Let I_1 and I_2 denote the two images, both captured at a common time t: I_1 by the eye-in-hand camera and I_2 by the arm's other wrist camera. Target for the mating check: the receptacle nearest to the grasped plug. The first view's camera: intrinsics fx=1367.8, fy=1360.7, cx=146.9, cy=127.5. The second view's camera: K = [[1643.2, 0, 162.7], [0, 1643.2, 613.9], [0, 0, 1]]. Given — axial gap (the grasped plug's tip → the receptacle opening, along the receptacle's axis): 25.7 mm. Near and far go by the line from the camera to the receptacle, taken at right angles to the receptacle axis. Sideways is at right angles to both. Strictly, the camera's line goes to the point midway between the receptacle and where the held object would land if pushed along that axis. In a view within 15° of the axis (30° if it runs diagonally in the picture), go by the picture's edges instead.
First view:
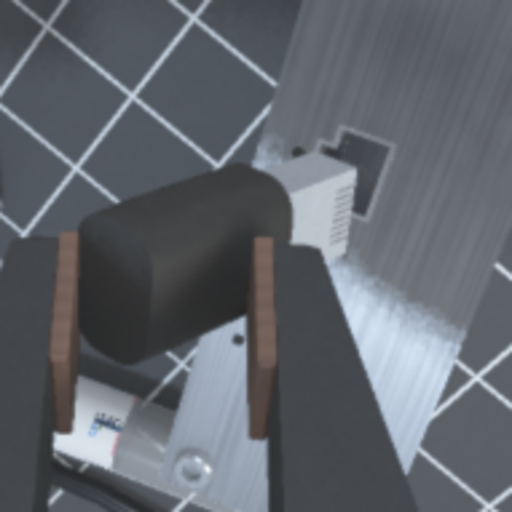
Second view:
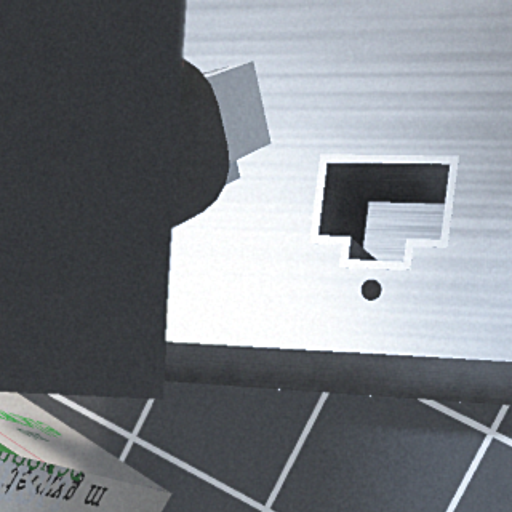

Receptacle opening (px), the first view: (354, 173)
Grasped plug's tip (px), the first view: (331, 201)
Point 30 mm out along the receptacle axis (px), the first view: (303, 272)
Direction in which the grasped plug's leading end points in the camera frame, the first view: [0.70, -0.21, 0.68]
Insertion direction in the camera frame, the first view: [0.34, -0.39, 0.86]
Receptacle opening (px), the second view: (383, 200)
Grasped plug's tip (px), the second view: (199, 116)
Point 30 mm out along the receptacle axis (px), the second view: (281, 101)
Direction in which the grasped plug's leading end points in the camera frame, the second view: [0.39, -0.40, 0.83]
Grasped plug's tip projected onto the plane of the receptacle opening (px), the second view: (296, 197)
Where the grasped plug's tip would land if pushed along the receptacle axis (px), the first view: (372, 122)
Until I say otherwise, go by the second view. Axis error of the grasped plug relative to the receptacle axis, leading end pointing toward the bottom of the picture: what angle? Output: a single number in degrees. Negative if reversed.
-25.3
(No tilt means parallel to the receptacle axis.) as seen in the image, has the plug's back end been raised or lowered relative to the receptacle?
it's been lowered.
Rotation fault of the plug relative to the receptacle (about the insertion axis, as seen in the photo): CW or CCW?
CCW
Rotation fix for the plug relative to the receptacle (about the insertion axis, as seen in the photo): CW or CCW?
CW
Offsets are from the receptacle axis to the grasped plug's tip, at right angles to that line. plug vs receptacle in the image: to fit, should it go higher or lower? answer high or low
low
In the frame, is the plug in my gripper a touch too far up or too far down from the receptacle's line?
up
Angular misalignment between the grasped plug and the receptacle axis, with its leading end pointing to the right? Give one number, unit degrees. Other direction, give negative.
2.7
